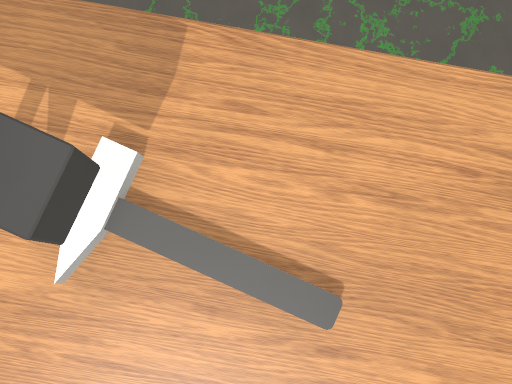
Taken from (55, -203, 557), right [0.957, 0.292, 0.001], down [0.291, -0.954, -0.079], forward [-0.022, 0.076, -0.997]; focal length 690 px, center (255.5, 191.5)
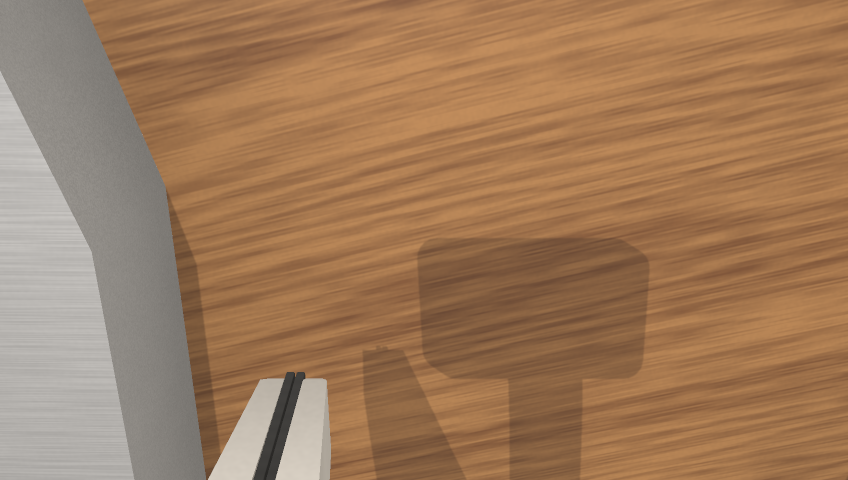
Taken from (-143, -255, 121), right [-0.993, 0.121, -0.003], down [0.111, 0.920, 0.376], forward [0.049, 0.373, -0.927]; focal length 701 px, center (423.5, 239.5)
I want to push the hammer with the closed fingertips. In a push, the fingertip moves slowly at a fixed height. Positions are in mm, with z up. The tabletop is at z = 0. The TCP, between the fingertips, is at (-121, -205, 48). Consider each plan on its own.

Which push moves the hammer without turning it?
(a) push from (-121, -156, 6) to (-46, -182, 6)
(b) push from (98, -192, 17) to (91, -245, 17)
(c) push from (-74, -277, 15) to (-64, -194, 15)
(c)

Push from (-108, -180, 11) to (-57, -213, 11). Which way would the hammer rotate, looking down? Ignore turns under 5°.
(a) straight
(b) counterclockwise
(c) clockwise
a

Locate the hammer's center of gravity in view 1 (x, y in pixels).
(110, 207)

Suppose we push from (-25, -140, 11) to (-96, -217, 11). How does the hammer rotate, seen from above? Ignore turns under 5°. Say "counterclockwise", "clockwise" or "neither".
counterclockwise

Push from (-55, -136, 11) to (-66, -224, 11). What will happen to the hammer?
It slides along with almost no turn.

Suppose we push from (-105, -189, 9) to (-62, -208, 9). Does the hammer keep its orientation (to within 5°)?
Yes.

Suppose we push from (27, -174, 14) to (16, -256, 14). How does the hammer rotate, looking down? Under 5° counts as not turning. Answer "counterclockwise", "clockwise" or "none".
clockwise

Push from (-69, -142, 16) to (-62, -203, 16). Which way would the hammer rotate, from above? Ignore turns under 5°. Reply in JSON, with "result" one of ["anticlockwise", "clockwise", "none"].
{"result": "none"}

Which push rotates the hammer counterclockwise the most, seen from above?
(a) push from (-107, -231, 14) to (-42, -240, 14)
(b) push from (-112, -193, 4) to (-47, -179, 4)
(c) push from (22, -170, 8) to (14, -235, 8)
(a)

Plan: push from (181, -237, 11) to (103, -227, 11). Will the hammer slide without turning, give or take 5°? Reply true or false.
true
